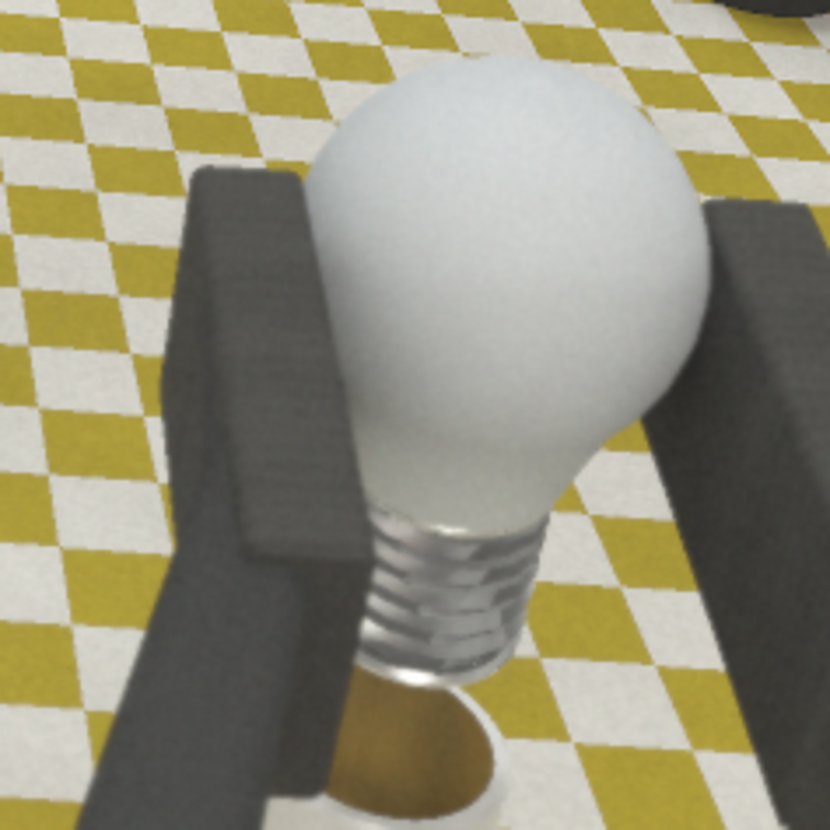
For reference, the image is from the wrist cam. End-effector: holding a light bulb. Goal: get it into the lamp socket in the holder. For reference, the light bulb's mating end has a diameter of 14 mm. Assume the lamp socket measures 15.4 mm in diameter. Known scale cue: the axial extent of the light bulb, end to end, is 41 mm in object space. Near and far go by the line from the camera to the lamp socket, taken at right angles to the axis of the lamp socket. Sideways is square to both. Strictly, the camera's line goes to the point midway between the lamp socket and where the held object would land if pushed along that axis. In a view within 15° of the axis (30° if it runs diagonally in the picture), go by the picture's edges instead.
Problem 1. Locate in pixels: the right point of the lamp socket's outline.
(493, 773)
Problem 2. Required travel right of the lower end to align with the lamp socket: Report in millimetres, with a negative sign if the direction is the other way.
0
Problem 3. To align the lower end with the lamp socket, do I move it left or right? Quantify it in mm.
0 mm
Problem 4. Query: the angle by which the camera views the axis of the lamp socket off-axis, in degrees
49.8°
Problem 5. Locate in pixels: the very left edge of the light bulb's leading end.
(312, 584)
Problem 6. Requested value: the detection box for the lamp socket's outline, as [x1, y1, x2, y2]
[266, 656, 493, 820]
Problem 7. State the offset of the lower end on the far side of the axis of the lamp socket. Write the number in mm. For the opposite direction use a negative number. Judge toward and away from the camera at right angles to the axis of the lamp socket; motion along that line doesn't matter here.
0
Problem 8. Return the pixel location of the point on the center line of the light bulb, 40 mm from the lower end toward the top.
(529, 111)
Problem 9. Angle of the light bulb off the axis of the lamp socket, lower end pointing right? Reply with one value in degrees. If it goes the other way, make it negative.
+1.4
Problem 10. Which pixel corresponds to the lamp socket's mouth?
(379, 735)
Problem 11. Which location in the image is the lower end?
(412, 614)
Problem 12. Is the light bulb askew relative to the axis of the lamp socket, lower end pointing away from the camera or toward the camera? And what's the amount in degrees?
Away, 5.5°
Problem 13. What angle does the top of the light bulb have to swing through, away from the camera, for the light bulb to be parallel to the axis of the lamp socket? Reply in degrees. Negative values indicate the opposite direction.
+5.5
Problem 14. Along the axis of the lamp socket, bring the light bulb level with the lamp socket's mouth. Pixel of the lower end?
(379, 735)
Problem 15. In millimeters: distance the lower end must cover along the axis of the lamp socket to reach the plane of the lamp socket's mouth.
11 mm
